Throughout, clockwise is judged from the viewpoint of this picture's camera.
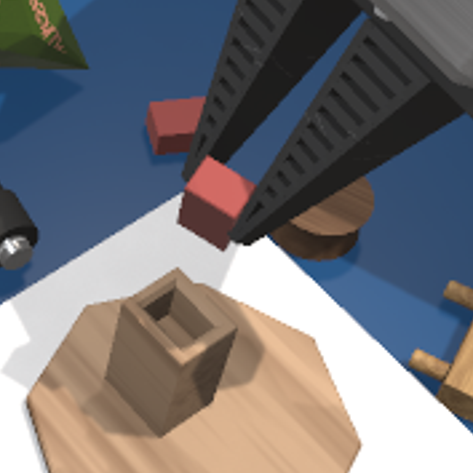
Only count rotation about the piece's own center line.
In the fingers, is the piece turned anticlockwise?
yes
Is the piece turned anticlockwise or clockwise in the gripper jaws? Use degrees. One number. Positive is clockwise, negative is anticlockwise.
-26
